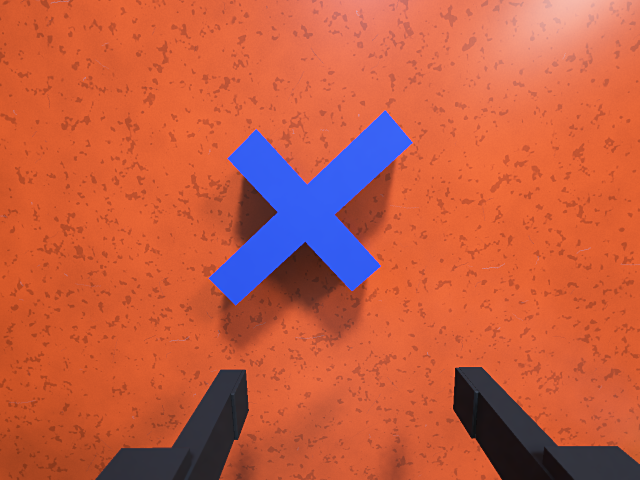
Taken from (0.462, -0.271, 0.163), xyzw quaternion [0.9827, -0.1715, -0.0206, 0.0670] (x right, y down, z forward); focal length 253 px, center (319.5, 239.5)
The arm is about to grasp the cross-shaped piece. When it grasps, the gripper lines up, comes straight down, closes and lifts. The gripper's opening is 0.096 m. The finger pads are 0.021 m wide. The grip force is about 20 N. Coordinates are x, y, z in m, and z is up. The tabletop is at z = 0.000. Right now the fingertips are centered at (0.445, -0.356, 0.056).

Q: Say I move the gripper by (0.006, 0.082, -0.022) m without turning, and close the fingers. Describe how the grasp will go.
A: The fingers miss it, and close on air.
